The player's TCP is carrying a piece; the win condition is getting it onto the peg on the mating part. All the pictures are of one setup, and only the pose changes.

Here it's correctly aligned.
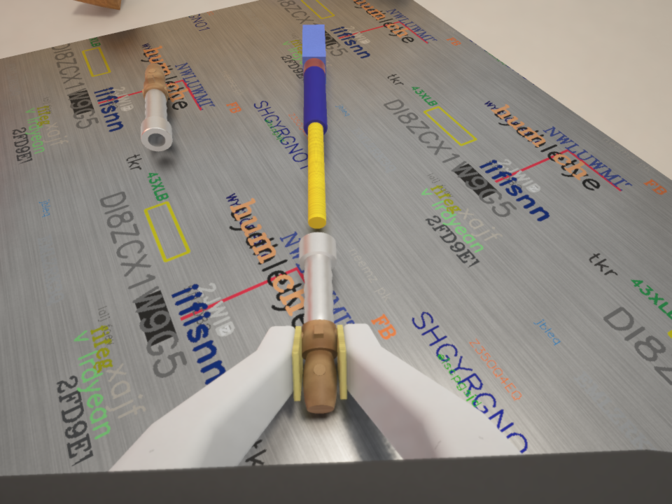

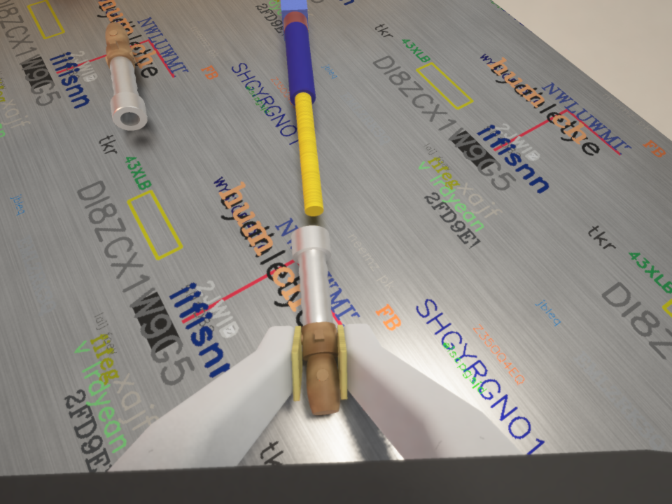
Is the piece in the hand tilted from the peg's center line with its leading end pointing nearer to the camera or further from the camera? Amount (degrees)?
0°
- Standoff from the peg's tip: 10 mm

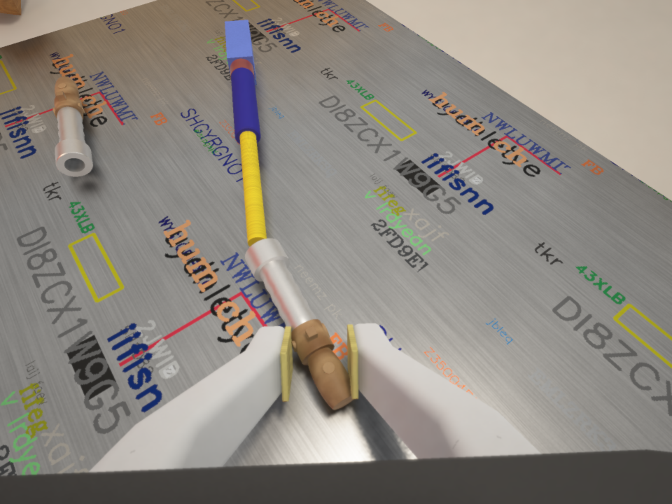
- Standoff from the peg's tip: 4 mm

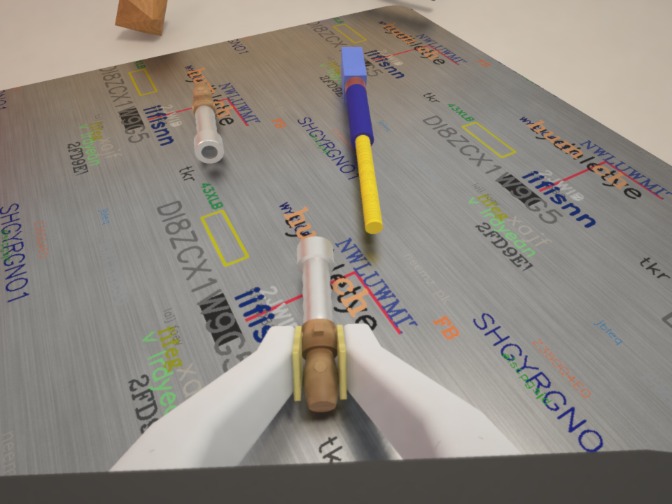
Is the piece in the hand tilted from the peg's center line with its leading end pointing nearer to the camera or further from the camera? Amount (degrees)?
0°
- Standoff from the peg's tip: 11 mm

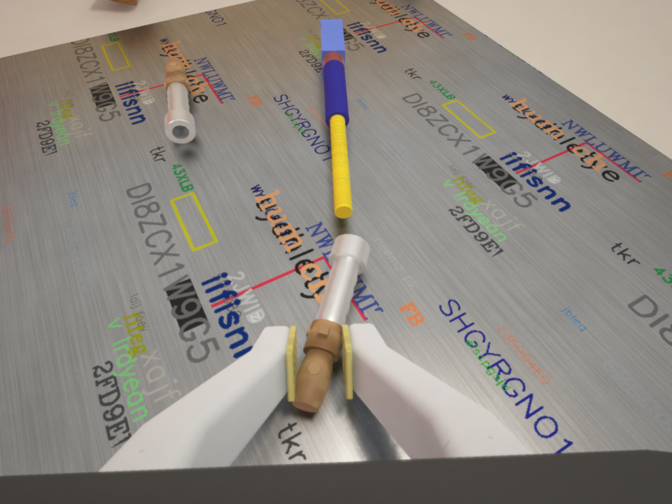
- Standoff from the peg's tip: 17 mm
